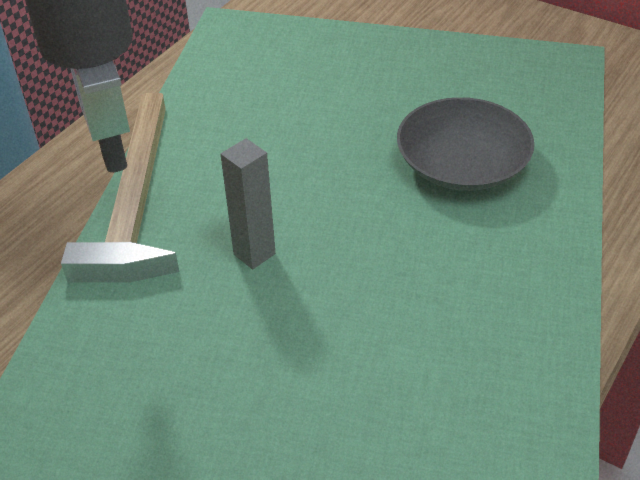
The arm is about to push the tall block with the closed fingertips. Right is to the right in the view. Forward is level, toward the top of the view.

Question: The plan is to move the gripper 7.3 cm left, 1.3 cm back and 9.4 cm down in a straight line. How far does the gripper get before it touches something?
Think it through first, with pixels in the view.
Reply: Path of the gripper's tip: [115, 163] to [43, 264]
Height above the table: 13.2 cm to 3.8 cm
Nothing is in the way.
Answer: All the way
